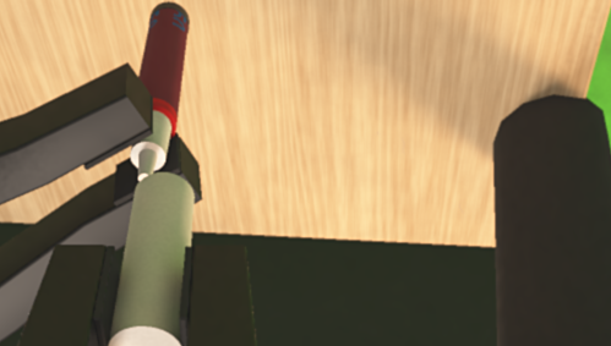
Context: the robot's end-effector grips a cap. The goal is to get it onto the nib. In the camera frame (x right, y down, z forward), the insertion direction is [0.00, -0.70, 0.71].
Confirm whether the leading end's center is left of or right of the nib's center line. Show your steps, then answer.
Leading end at (164, 196), nib at (144, 178)
Gap along the axis ≈ 8.3 mm
Pushed straight on, it lands at (167, 173)
Its miss has a component of 22.0 px right
Scale that way ≈ 4.49 px/mm
Offset = 22.0 / 4.49 = 4.9 mm
Answer: Right
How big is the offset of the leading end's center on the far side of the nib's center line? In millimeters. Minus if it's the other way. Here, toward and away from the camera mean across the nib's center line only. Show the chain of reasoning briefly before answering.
Leading end at (164, 196), nib at (144, 178)
Gap along the axis ≈ 8.3 mm
Pushed straight on, it lands at (167, 173)
Its miss has a component of 8.7 px toward the camera
Scale that way ≈ 3.62 px/mm
Offset = 8.7 / 3.62 = 2.4 mm
Answer: -2.4
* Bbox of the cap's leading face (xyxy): [134, 171, 194, 219]
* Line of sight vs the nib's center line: 36°
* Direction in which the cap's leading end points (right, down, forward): [0.00, -0.70, 0.72]
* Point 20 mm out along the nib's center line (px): (135, 235)
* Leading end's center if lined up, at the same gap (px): (140, 201)
